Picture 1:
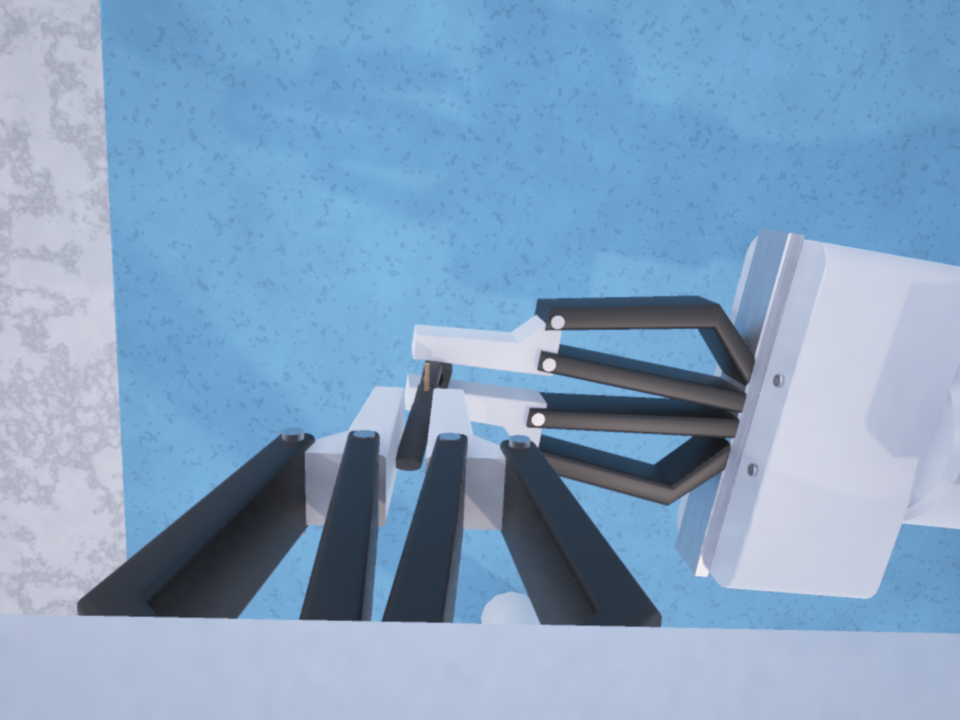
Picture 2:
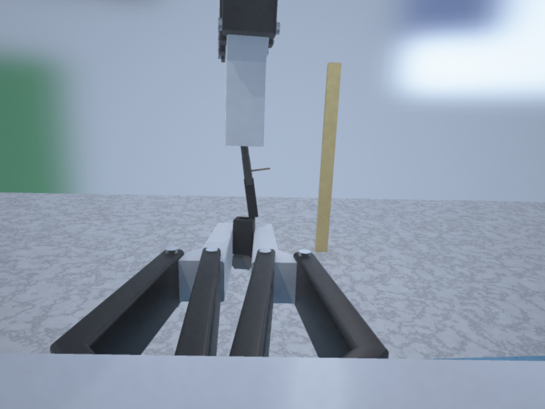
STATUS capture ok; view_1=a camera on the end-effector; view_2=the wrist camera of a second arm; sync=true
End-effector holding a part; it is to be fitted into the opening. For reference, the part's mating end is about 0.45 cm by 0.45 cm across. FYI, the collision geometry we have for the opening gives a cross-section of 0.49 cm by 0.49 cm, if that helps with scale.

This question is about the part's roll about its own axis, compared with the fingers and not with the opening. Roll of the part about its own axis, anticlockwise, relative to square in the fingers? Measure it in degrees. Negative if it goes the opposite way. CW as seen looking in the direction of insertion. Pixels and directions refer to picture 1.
0
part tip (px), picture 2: (253, 217)
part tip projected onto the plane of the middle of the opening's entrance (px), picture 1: (434, 367)

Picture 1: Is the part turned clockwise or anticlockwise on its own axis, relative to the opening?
anticlockwise

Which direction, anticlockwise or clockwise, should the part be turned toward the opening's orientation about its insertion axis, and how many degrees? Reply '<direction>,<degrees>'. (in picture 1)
clockwise,14
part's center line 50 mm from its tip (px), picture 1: (413, 443)
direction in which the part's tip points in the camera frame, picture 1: [0.05, -0.38, 0.92]
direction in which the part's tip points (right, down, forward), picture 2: [0.12, 0.99, 0.09]
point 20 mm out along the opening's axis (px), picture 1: (433, 397)
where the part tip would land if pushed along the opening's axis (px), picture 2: (253, 218)

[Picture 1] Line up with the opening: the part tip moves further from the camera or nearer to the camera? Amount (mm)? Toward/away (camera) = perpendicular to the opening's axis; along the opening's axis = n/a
further, 4 mm

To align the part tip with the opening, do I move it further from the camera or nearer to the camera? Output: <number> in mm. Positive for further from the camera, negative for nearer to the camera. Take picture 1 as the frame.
+4
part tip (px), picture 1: (434, 367)
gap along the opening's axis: 1 mm

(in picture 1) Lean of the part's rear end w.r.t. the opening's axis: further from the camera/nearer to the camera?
further

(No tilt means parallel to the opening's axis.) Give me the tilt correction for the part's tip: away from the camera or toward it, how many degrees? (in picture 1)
Away from the camera, 9°
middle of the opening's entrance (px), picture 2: (244, 218)
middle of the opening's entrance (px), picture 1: (435, 379)
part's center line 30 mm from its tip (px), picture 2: (245, 153)

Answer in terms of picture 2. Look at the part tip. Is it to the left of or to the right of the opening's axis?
right
